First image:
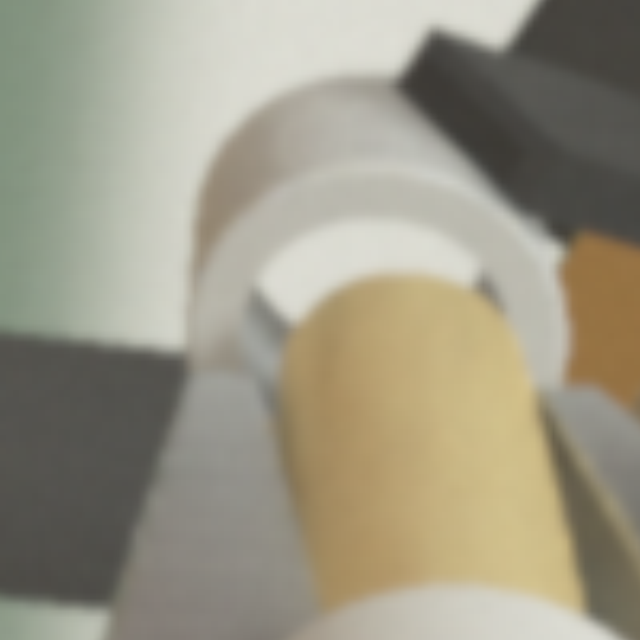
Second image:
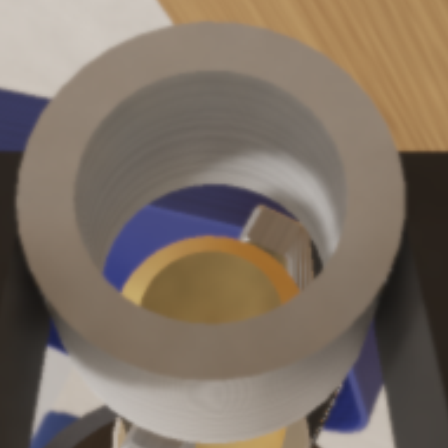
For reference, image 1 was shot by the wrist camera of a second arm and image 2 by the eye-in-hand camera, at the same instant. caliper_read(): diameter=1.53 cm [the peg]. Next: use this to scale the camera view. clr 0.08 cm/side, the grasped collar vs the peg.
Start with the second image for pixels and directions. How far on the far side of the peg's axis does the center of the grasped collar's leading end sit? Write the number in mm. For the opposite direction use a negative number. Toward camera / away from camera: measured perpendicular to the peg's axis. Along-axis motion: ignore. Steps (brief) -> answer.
Leading end at (213, 287), peg at (210, 319)
Gap along the axis ≈ 2.8 mm
Pushed straight on, it lands at (213, 299)
Its miss has a component of 20.7 px to the far side
Scale that way ≈ 12.38 px/mm
Offset = 20.7 / 12.38 = 1.7 mm
Answer: 1.7
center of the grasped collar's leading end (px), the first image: (373, 342)
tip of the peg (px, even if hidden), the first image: (400, 371)
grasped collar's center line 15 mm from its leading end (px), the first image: (365, 251)
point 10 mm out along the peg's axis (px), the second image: (210, 277)
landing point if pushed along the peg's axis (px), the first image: (375, 360)
